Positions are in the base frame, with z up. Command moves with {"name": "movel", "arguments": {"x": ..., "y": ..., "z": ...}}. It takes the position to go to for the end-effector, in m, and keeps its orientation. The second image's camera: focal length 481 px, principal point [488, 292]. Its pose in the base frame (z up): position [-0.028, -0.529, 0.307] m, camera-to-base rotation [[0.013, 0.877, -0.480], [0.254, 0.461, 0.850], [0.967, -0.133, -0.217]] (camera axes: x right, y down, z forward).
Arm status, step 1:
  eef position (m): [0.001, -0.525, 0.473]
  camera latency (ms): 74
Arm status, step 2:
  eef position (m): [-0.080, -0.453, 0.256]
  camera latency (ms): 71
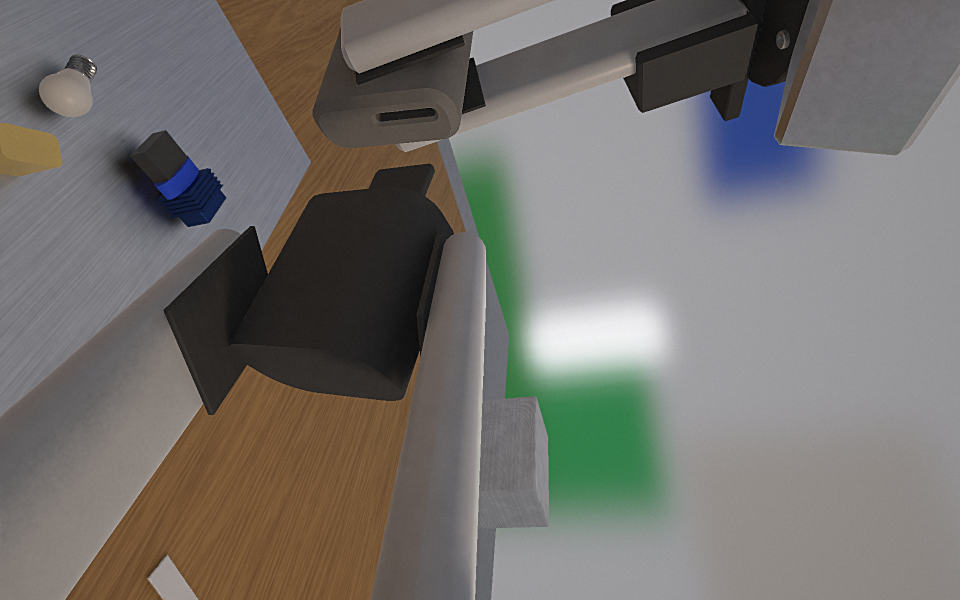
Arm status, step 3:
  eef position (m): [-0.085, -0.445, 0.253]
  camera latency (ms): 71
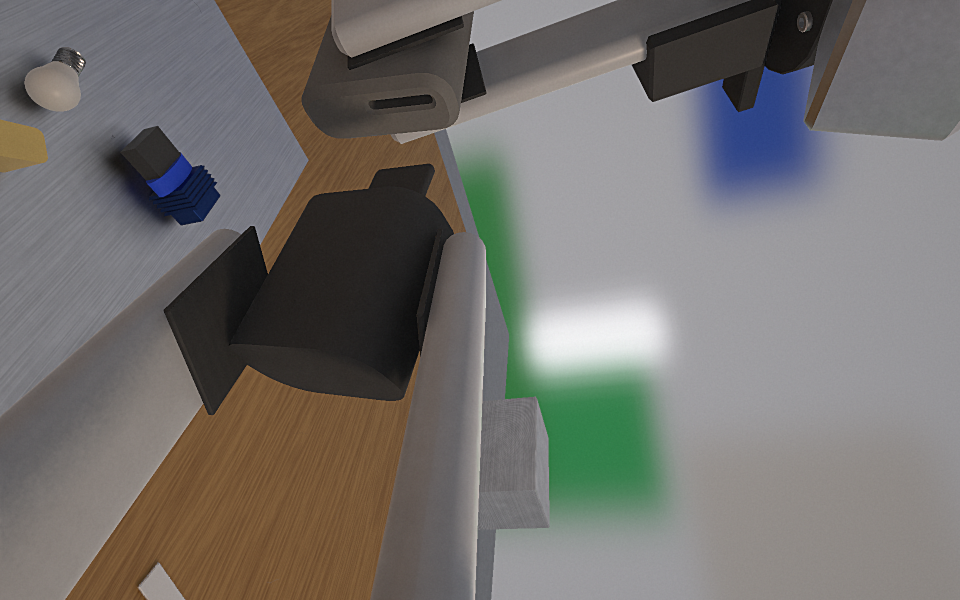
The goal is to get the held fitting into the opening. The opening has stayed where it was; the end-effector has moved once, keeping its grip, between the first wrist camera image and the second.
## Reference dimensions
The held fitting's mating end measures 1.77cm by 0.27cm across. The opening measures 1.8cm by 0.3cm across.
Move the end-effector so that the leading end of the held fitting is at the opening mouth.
{"name": "movel", "arguments": {"x": -0.102, "y": -0.452, "z": 0.253}}
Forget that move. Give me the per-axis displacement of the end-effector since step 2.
[-0.005, 0.008, -0.003]
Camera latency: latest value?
71 ms
